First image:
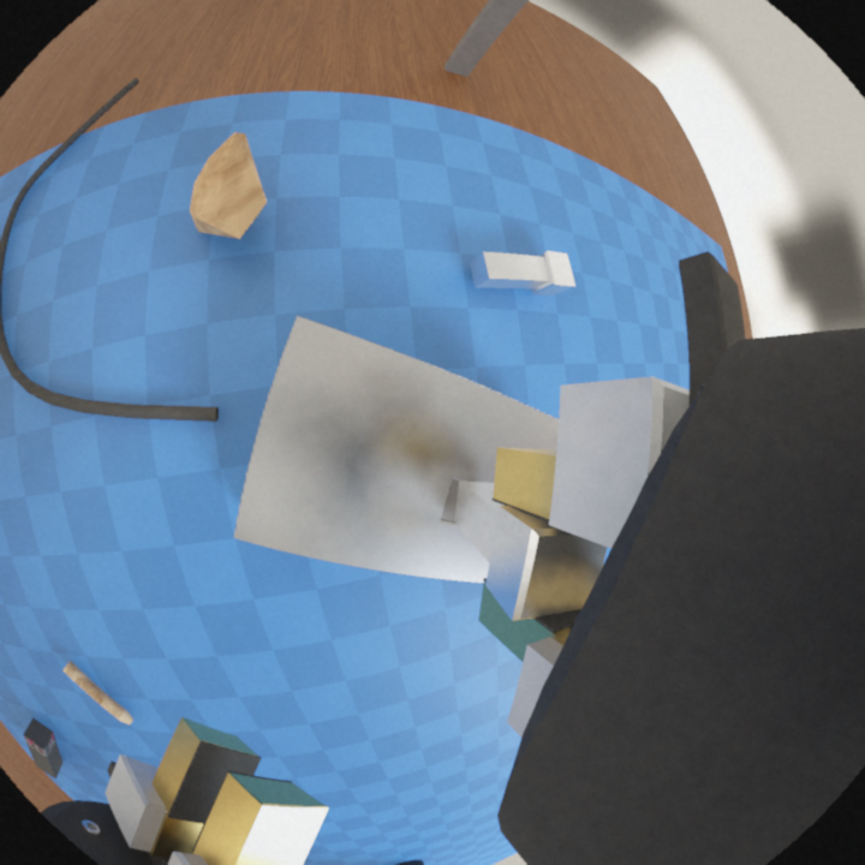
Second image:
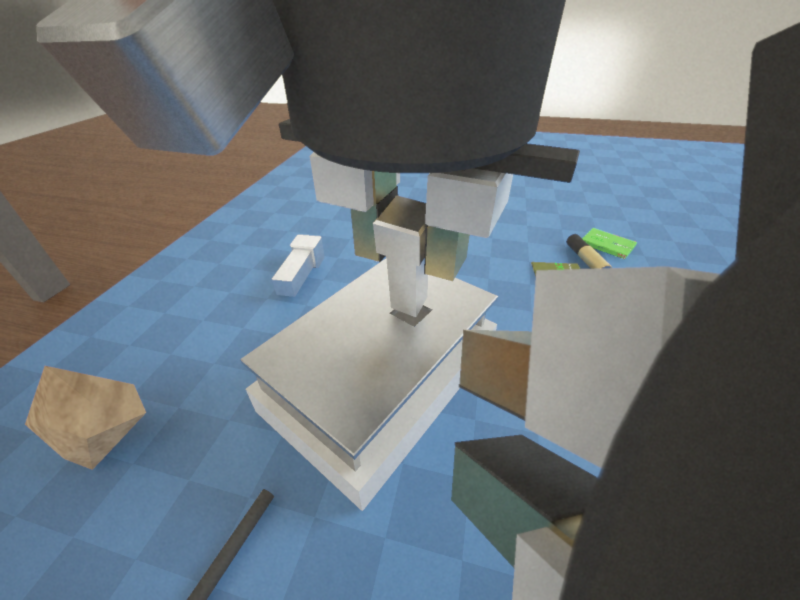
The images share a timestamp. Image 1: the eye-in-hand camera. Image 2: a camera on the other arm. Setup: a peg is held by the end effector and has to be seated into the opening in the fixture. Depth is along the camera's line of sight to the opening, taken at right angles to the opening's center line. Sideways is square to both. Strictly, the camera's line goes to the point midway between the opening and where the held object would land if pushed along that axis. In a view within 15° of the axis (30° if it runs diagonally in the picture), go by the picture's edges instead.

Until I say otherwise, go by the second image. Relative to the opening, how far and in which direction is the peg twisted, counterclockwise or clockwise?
It's twisted 11.8° counterclockwise.

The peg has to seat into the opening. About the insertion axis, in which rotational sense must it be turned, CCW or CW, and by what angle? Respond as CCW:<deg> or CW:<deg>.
CW:11.8

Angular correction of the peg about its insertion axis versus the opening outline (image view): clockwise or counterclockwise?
clockwise

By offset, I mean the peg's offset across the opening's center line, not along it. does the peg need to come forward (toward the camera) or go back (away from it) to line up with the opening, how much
forward, 1.9 mm

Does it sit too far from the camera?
Yes.

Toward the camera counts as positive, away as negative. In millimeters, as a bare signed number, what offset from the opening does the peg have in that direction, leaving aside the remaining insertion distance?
-1.9

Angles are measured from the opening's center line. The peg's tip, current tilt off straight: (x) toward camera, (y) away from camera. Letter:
y

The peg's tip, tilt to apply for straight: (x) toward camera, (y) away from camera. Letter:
x

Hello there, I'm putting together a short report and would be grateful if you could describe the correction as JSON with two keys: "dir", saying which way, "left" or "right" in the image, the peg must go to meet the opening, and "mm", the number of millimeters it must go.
{"dir": "right", "mm": 1.0}

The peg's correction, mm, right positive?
1.0 mm

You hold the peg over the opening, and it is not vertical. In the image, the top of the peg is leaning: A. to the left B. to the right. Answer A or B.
A
